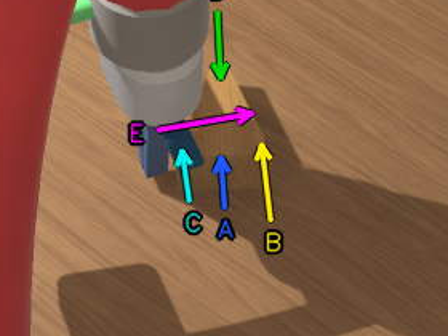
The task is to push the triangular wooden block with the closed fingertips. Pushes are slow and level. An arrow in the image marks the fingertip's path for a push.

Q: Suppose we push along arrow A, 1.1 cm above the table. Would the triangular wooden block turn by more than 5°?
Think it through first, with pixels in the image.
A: The push goes from (224, 207) to (221, 158).
In the image, it goes mostly up.
The center of mass is at (221, 135). Projected to the push's height, it's at (220, 143).
The push's line passes through the center of mass.
Pushing up, through the center of mass, slides it with almost no turn.
Answer: No.
